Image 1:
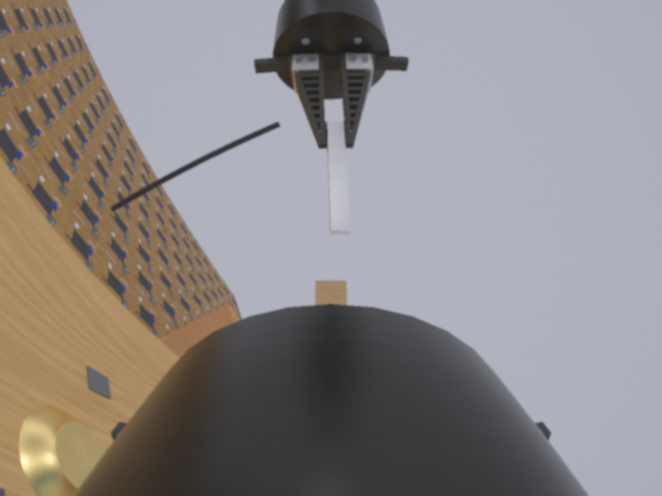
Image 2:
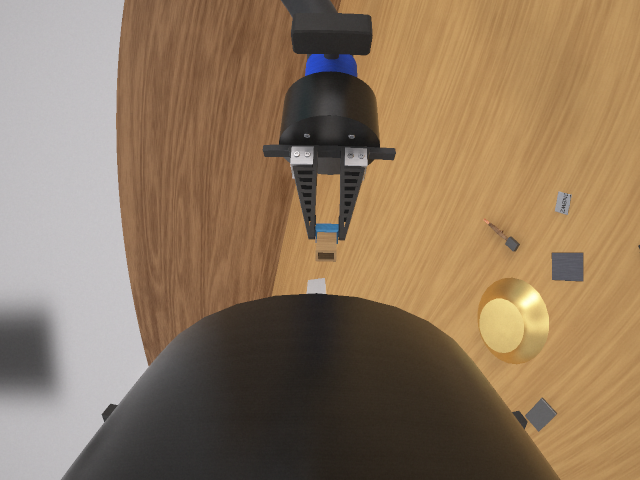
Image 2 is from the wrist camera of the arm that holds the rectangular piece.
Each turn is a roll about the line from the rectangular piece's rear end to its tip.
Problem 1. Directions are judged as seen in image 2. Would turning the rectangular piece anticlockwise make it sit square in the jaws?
No
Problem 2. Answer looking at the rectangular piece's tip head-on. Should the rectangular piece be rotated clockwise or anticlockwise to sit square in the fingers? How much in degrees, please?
Anticlockwise, 9°
